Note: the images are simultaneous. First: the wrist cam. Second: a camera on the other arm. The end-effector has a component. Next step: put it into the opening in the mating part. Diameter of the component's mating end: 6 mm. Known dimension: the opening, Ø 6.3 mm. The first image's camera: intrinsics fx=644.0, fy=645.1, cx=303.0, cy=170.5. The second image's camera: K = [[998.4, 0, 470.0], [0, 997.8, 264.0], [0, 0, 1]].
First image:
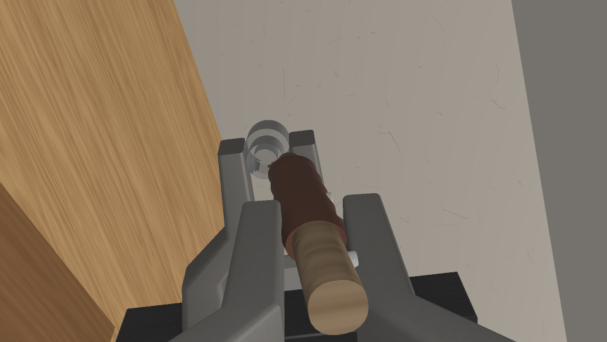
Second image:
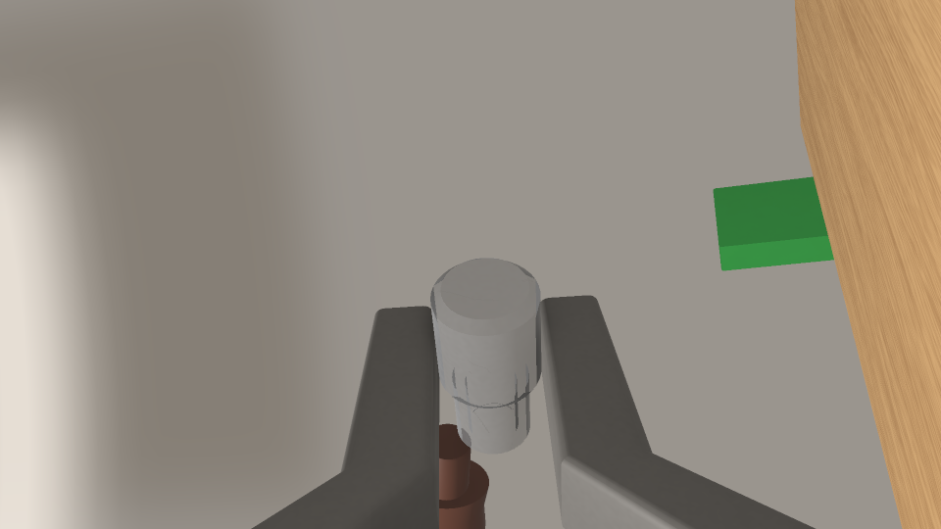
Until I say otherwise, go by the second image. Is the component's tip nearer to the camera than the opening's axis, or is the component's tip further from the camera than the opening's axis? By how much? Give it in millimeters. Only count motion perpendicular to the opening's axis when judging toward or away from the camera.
0.5 mm nearer

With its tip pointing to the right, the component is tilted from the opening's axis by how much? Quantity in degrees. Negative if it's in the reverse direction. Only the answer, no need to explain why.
6

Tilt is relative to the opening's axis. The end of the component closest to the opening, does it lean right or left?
It leans right.

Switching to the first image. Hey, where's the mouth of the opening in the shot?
[265, 161]

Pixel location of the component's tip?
[288, 163]

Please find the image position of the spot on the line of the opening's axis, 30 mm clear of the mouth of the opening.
[258, 198]

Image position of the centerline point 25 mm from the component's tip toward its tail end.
[299, 194]

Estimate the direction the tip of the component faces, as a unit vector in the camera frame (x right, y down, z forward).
[-0.11, -0.27, 0.96]

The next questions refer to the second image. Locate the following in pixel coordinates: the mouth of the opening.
[493, 424]

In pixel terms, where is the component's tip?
[447, 441]

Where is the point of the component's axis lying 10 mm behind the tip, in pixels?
[446, 488]

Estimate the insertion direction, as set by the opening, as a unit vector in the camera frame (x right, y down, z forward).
[-0.06, -0.74, -0.68]

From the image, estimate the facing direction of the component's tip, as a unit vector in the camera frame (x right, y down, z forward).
[0.04, -0.75, -0.66]

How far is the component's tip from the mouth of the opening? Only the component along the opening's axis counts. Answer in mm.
1.9 mm

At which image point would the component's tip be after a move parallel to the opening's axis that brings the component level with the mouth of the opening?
[446, 432]

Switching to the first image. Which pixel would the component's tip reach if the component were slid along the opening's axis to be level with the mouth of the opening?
[289, 161]
